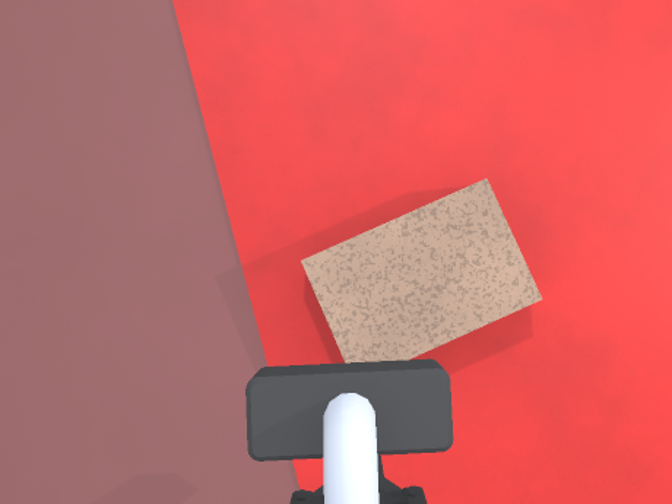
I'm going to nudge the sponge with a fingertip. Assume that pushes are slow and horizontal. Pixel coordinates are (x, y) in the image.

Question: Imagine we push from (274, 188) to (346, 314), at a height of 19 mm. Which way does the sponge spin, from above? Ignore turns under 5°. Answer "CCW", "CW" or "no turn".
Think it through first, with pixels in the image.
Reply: In the image, it goes mostly down.
The center of mass is at (419, 279).
The push's line passes left of the center of mass.
Pushing down, left of the center of mass, turns it counterclockwise.
Answer: CCW
